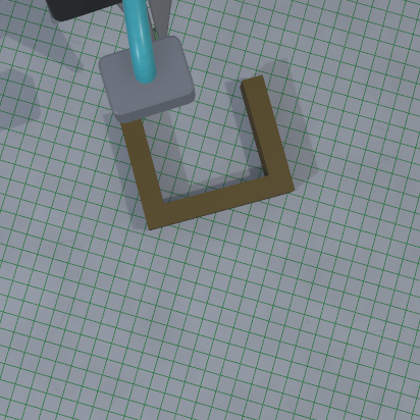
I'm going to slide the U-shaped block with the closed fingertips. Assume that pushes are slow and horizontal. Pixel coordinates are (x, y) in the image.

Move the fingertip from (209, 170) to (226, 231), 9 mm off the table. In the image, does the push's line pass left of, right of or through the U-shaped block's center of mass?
Through it

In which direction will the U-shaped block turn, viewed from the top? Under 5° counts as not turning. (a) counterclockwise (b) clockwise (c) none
c
